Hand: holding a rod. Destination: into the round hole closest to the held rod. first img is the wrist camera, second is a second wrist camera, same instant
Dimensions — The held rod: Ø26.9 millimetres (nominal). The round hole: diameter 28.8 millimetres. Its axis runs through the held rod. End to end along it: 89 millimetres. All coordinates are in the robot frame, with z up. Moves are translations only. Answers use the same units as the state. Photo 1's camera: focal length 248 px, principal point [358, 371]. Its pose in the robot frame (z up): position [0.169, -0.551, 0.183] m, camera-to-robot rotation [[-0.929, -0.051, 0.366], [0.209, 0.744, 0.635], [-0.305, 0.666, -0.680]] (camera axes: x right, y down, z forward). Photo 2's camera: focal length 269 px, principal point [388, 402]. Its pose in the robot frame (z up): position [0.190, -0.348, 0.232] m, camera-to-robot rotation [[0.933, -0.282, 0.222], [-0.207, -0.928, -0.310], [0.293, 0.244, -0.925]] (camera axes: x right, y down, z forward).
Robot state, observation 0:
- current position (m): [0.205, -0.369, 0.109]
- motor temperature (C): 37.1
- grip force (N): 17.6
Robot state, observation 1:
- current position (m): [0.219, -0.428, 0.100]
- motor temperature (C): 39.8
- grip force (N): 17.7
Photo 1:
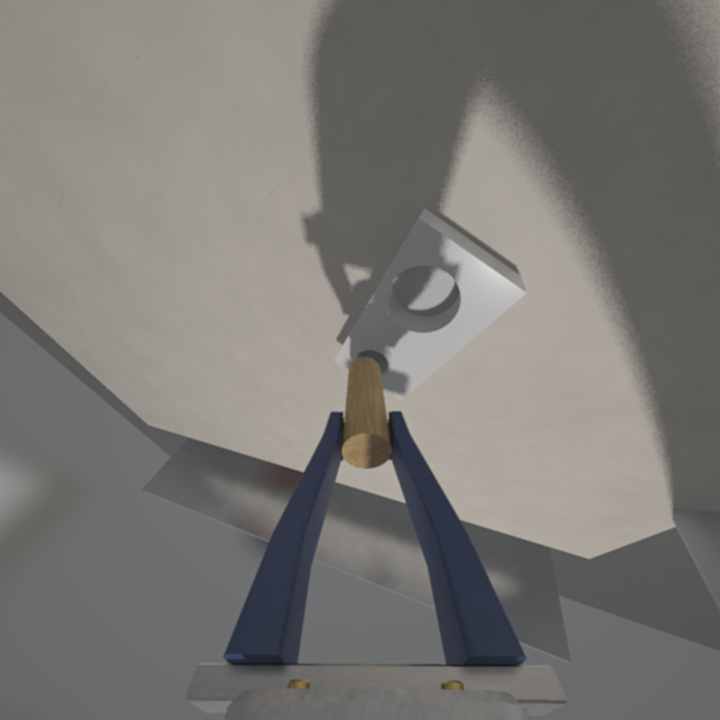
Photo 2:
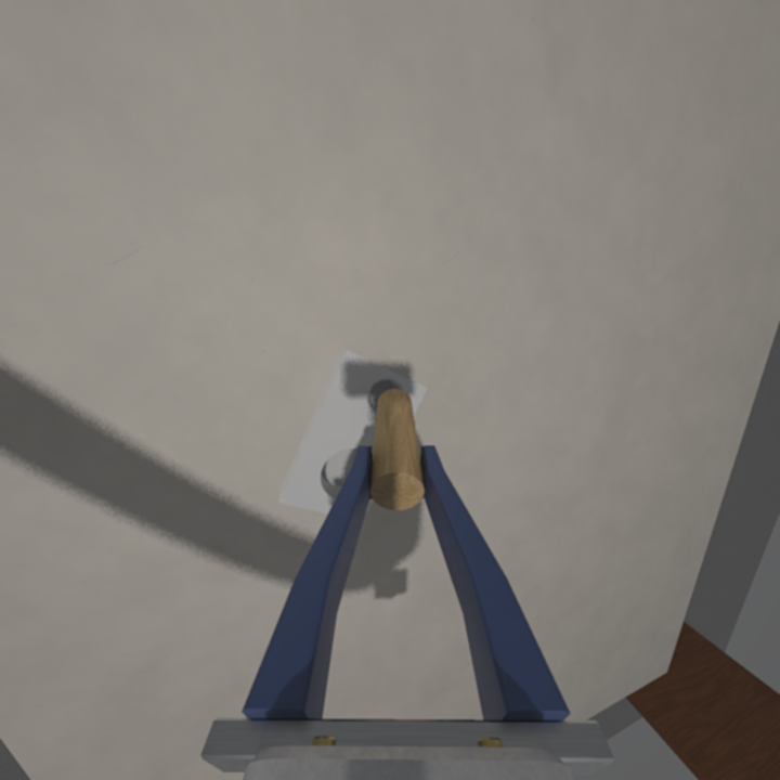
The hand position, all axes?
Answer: [0.219, -0.428, 0.100]
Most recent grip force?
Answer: 17.7 N
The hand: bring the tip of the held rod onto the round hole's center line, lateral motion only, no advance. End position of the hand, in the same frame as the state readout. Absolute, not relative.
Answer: [0.216, -0.425, 0.100]
